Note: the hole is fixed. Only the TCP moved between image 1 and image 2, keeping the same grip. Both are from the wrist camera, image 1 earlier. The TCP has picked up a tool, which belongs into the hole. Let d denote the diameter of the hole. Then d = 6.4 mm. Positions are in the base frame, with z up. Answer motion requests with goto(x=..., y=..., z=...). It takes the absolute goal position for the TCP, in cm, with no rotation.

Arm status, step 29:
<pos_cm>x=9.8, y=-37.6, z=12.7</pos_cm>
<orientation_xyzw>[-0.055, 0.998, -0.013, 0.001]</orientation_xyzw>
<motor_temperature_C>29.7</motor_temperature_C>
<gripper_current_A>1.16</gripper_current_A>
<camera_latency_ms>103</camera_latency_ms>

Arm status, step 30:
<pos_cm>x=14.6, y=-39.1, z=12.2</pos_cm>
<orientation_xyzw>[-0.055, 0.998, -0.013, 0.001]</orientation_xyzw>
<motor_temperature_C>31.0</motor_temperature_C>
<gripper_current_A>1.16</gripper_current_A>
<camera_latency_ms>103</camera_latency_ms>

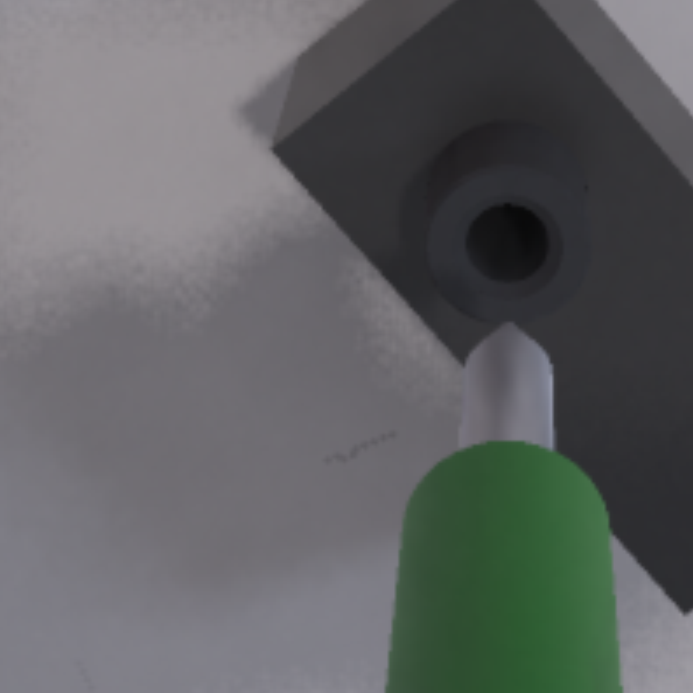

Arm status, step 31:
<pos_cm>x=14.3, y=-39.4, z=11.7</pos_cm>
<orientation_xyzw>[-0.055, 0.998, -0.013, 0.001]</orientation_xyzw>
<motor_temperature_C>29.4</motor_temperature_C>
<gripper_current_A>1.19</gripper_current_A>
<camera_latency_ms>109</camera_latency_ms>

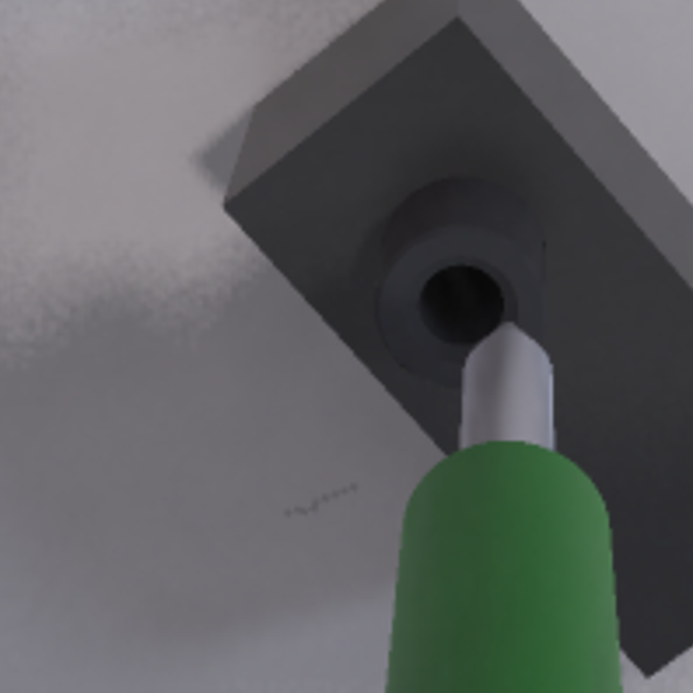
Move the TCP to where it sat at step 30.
goto(x=14.6, y=-39.1, z=12.2)
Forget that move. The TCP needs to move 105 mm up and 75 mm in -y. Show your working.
Now at x=14.3, y=-39.4, z=11.7
Move by x=0.0, y=-7.5, z=10.5
x: 14.3 + 0.0 = 14.3
y: -39.4 - 7.5 = -46.9
z: 11.7 + 10.5 = 22.2
Final answer: goto(x=14.3, y=-46.9, z=22.2)
